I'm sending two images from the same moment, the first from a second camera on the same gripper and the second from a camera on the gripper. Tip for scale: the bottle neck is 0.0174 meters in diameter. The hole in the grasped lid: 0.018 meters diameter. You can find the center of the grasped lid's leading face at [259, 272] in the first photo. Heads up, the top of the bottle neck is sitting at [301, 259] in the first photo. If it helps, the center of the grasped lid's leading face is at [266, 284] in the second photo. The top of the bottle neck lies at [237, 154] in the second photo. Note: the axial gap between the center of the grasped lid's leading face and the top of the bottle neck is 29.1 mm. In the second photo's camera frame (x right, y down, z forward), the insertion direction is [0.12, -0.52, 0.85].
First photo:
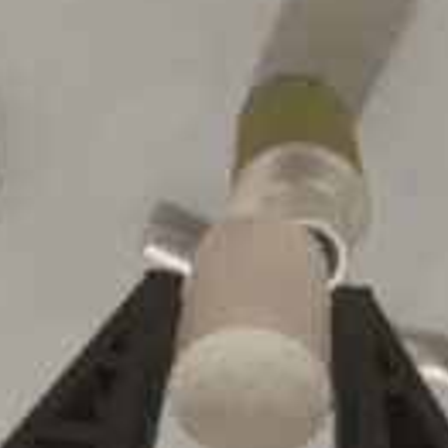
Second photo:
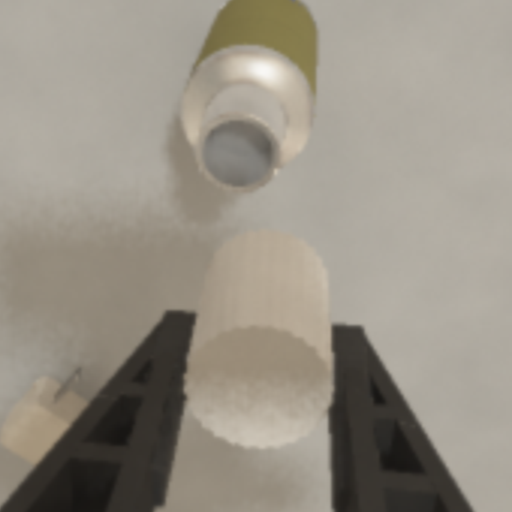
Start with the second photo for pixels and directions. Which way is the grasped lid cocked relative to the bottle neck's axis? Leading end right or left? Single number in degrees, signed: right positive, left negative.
-1
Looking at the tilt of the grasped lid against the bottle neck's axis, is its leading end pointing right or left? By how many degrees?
left, 1 degree
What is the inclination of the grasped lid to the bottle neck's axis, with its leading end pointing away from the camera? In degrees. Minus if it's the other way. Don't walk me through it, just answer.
4
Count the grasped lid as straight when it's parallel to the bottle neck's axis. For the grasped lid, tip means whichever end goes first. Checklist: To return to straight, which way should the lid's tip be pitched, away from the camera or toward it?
The tip should be pitched 4° toward the camera.
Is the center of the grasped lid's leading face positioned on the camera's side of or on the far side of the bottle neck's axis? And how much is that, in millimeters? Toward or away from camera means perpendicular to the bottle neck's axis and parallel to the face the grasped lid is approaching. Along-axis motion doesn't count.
far side, 11 mm
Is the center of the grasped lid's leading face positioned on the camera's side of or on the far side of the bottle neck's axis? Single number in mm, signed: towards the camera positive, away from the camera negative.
-11
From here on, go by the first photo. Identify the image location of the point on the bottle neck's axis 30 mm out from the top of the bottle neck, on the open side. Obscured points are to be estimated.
[306, 342]
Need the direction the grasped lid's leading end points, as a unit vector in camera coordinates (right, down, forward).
[0.10, -0.46, 0.88]
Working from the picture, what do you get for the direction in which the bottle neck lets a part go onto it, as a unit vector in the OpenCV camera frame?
[0.07, -0.41, 0.91]
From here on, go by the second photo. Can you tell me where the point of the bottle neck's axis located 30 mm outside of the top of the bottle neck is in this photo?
[220, 225]
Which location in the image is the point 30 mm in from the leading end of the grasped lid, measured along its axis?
[258, 383]
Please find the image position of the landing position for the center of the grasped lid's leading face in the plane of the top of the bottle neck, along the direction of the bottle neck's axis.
[275, 209]
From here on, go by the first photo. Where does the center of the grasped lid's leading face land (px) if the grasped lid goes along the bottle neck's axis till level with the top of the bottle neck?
[261, 200]
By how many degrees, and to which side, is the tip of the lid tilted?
2° to the right
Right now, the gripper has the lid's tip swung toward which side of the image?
Right
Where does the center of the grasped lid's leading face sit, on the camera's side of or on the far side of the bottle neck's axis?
camera's side
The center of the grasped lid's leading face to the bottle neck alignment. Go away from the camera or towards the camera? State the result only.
away
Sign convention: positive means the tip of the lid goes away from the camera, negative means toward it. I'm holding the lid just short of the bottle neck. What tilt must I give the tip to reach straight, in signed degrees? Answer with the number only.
3
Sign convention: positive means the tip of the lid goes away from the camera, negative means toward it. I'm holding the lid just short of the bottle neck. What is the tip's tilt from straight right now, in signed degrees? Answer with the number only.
-3
